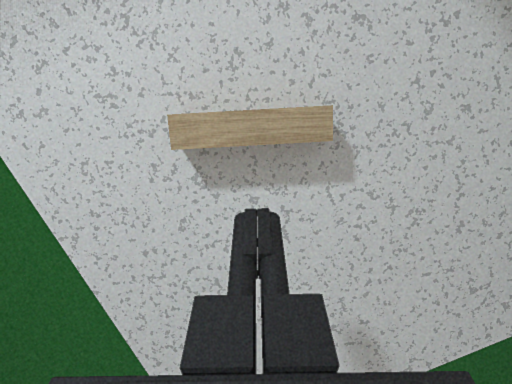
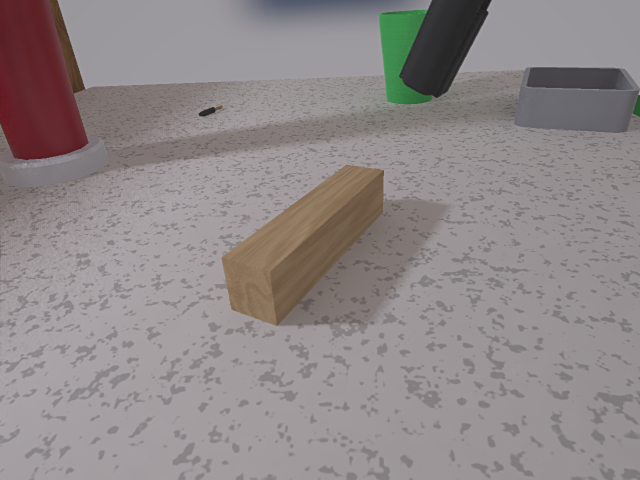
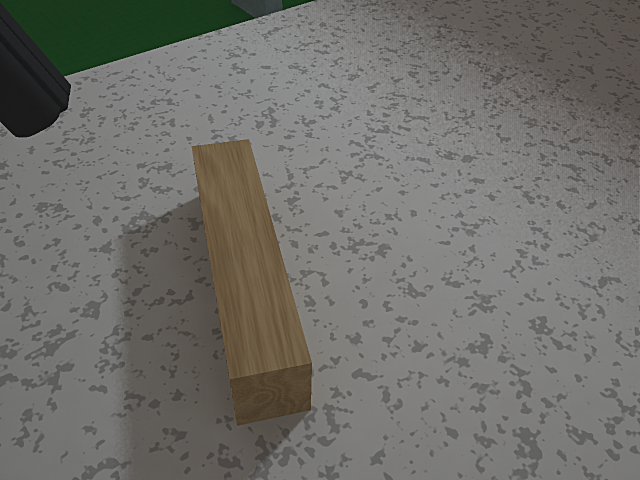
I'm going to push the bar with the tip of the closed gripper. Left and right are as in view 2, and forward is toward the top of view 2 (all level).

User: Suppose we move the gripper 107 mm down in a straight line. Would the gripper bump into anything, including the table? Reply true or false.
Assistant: true
